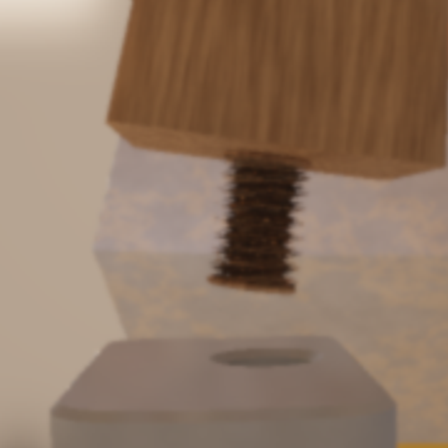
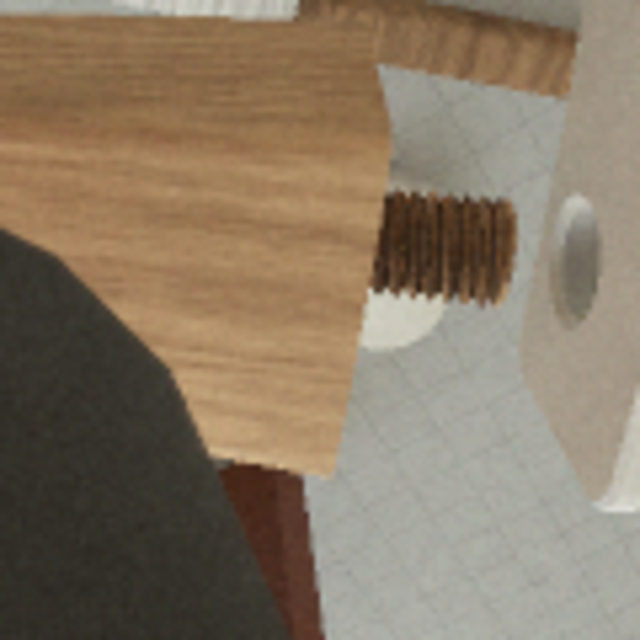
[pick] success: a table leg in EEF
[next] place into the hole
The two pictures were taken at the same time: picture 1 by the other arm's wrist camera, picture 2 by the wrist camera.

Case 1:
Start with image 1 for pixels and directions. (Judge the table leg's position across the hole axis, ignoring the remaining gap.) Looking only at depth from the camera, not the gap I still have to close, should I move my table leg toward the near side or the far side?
Toward the far side.

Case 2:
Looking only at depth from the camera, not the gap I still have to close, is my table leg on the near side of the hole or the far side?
It's on the near side.

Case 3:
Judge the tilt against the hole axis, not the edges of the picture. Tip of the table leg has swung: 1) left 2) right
1

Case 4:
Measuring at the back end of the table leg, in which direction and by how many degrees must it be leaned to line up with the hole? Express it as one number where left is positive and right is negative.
+9°

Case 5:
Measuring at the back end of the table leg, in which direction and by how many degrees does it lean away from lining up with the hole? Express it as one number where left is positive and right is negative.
-9°

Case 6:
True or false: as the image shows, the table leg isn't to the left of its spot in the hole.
False

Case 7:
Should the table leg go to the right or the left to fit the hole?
It should go to the right.
